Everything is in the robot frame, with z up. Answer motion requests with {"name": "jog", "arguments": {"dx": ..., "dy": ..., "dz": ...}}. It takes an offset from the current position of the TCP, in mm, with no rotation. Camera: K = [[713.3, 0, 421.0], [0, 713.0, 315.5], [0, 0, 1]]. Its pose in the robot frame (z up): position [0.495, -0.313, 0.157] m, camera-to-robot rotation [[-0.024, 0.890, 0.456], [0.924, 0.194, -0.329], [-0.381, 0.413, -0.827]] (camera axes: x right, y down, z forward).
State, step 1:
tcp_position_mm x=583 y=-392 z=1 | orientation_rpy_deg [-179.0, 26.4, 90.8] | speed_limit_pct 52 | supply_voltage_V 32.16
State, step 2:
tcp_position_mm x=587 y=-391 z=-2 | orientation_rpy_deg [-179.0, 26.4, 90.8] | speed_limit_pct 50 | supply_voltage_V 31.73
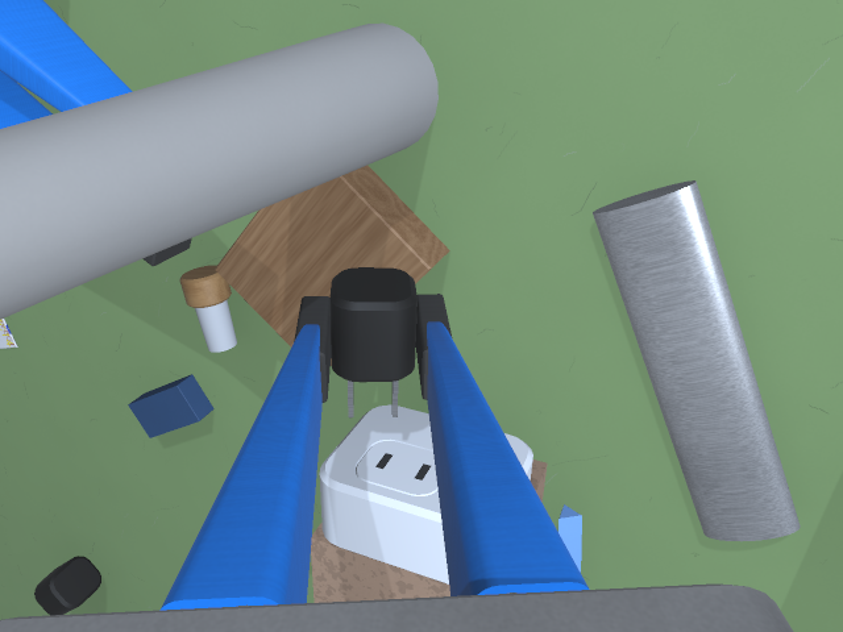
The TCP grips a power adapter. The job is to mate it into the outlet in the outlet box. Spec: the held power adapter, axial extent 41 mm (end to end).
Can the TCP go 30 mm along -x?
{"name": "jog", "arguments": {"dx": -30, "dy": 0, "dz": 0}}
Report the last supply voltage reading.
31.73 V
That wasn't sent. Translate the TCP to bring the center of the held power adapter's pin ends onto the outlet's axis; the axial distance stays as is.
{"name": "jog", "arguments": {"dx": 0, "dy": 9, "dz": -2}}
